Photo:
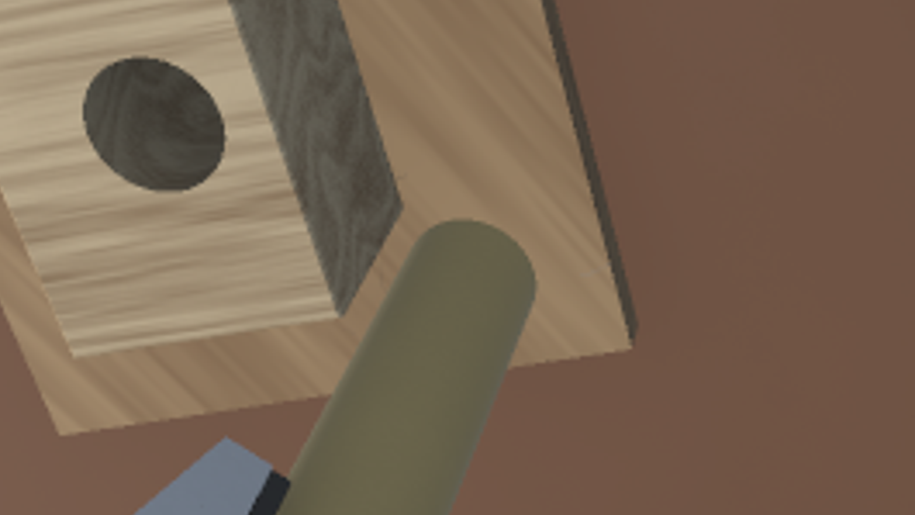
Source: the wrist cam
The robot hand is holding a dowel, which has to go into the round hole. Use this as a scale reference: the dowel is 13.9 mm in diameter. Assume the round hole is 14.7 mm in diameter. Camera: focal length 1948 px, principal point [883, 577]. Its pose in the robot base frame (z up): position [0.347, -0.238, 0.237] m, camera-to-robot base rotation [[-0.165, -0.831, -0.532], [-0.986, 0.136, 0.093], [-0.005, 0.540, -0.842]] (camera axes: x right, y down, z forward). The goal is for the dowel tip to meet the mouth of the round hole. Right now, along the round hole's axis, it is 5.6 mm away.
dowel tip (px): [471, 279]
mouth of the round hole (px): [154, 126]
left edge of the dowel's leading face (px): [406, 278]
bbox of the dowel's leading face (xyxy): [406, 219, 535, 338]
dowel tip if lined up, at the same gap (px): [136, 145]
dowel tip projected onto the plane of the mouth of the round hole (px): [480, 258]
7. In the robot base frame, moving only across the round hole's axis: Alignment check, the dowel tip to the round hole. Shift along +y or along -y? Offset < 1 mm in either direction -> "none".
+y
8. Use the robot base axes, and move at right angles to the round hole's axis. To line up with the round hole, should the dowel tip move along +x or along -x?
+x
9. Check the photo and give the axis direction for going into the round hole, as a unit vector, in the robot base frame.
[0.00, 0.00, -1.00]
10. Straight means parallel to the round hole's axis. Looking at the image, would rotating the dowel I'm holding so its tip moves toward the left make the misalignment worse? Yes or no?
No
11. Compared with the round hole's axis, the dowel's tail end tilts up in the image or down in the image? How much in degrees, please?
down, 2°
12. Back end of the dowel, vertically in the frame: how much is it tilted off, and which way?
2°, down
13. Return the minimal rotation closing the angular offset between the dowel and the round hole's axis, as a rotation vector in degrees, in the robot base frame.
[2, 2, 0]
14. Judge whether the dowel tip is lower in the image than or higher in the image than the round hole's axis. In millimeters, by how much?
lower, 14.9 mm
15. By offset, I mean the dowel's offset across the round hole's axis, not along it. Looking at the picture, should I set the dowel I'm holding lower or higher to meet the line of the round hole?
higher
